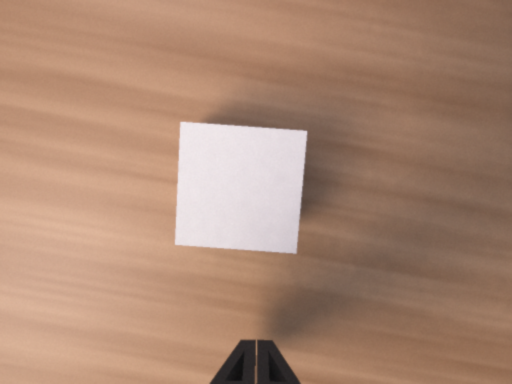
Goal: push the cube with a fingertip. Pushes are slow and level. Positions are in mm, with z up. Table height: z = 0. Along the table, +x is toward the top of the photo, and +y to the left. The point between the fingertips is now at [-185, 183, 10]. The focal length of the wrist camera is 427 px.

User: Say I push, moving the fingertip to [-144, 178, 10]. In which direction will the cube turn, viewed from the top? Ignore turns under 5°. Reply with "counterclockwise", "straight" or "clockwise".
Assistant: counterclockwise
